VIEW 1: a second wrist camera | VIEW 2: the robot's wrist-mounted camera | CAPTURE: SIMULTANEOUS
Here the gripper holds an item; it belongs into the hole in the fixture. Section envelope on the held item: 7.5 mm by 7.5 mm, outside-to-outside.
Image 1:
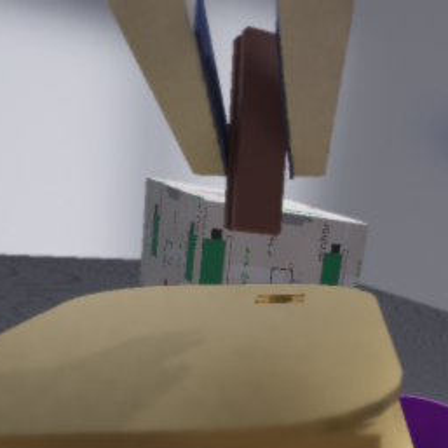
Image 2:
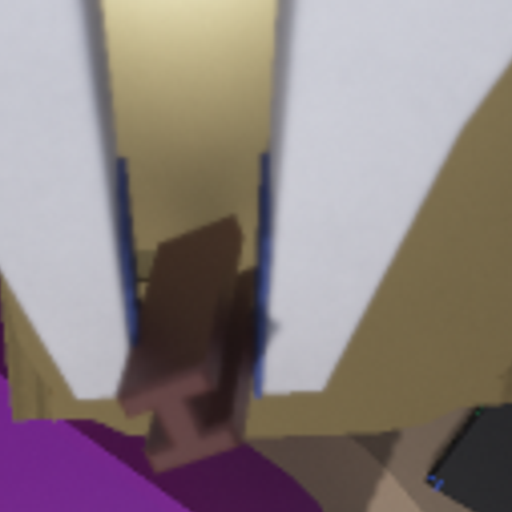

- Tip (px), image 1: x=251, y=232
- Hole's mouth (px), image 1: x=280, y=298
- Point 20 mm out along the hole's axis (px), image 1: x=274, y=179
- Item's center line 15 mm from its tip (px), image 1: x=257, y=134
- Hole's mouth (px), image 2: x=175, y=290
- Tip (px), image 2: x=213, y=263
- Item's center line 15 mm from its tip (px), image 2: x=196, y=338
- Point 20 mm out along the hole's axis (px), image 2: x=175, y=364
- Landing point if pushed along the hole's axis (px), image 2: x=209, y=225
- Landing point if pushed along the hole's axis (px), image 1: x=256, y=305

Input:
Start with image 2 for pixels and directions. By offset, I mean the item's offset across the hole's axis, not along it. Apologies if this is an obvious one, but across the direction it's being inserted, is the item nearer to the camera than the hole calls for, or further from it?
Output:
nearer

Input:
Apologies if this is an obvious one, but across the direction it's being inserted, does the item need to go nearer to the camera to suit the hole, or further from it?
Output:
further

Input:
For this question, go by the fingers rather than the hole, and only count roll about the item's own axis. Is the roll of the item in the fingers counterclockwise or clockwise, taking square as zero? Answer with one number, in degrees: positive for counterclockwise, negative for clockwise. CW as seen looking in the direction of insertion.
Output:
22.3

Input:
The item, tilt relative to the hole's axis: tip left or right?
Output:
Right

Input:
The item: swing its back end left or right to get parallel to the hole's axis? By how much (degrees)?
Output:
Right, 6.8 degrees

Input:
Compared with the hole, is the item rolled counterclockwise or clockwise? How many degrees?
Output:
Counterclockwise, 22.0 degrees

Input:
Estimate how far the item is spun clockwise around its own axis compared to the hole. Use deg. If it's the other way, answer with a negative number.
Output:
-22.0

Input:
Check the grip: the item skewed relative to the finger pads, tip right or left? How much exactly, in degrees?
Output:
Right, 6.3 degrees

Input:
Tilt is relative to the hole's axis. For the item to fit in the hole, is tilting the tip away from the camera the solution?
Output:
Yes

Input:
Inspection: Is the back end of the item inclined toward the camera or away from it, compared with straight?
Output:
The back end is inclined 6.3° away from the camera.

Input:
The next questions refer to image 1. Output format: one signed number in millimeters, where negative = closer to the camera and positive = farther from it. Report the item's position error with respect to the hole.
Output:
-6

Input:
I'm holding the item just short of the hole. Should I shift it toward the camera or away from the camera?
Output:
I should shift it away from the camera.
